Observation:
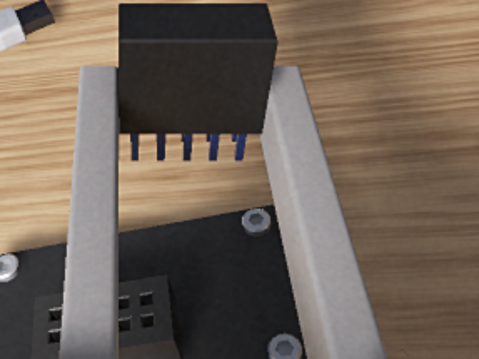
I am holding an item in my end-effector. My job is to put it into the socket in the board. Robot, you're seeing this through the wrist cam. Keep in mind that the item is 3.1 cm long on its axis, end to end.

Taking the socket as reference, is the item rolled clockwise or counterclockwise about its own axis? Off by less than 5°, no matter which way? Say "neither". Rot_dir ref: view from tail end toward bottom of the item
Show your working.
Across its bottom, its midline runs from (130, 148) to (240, 148)
Matched to the socket, that would run from (130, 150) to (240, 147)
So it's rolled about 2° clockwise
Answer: neither
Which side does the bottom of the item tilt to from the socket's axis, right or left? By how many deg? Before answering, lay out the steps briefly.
Bottom at (185, 148)
30 mm back along its center line: (195, 26)
If it were straight, that would be at (153, 32)
The difference has a component of 41.2 px right
At about 5.75 px/mm, that's 41.2 / 5.75 = 7.2 mm
Its tail end leans asin(7.2 / 30) = 14° that way, so its bottom points left
Answer: 14° left
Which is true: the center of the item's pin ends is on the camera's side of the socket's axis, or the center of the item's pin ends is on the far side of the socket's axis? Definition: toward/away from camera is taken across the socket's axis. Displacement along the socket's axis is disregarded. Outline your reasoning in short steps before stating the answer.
Bottom at (185, 148), socket at (100, 317)
Gap along the axis ≈ 30.8 mm
Pushed straight in, it lands at (211, 239)
Its miss has a component of 30.2 px away from the camera
Scale that way ≈ 3.93 px/mm
Offset = 30.2 / 3.93 = 7.7 mm
Answer: Far side
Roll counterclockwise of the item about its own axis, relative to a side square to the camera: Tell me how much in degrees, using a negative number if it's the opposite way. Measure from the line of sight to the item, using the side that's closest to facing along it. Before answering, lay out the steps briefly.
Across its bottom, its midline runs from (130, 148) to (240, 148)
Square to the camera, that would run from (131, 143) to (241, 153)
So it's rolled about 7° counterclockwise
Answer: 7
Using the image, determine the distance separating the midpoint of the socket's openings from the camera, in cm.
16.4 cm
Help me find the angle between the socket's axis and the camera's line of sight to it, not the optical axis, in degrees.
34
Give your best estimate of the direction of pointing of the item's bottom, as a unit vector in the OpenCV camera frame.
[0.00, 0.78, 0.62]
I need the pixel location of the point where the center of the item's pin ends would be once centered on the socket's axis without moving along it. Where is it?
(57, 231)
